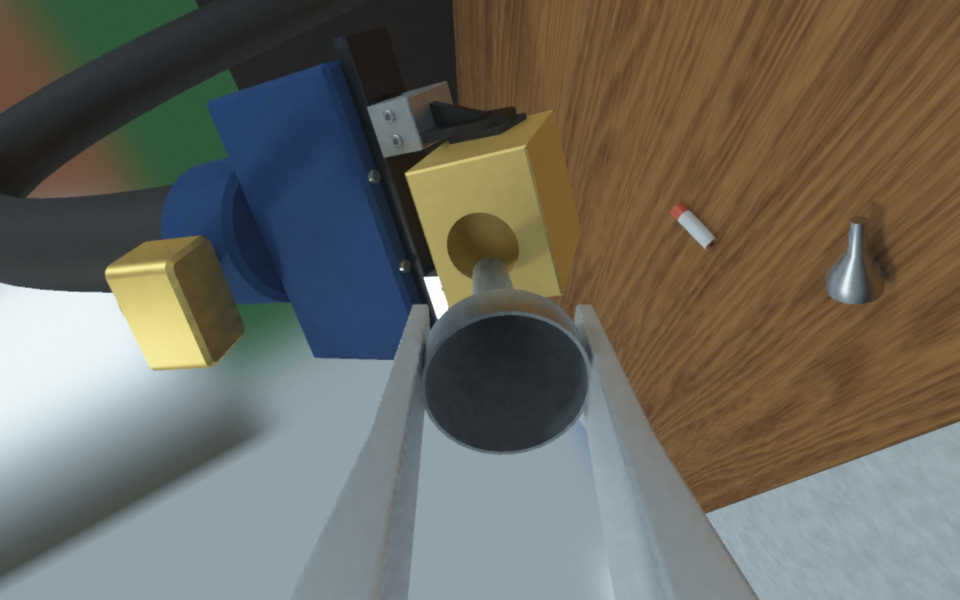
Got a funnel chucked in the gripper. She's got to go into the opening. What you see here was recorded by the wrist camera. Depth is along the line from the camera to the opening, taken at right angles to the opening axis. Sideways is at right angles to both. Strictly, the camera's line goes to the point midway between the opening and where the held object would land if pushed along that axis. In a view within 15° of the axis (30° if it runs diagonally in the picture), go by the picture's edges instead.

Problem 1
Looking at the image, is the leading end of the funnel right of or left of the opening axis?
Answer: Right
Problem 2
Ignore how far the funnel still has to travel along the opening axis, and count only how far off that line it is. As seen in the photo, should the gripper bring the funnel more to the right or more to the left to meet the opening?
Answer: It should bring it more to the left.
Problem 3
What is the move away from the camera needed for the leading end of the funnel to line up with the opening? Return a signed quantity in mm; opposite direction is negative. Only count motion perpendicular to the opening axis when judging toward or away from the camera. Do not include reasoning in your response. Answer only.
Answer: -3
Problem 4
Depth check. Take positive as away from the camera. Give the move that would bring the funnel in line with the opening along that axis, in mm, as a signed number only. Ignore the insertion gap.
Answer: -3
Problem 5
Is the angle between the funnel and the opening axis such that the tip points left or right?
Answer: Left
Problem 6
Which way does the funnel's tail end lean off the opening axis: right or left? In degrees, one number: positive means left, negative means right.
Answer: -14
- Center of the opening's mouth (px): (482, 248)
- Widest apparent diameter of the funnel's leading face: 35 px
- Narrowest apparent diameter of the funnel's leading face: 32 px
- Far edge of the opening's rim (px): (466, 276)
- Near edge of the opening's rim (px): (499, 218)
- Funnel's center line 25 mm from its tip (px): (496, 315)
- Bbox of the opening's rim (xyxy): [446, 212, 518, 281]
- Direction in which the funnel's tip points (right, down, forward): [-0.05, -0.45, 0.89]
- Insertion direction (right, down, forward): [0.23, -0.43, 0.87]
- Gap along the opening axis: 5 mm
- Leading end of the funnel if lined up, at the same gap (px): (478, 253)
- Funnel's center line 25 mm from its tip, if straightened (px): (468, 313)
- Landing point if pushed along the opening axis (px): (493, 267)
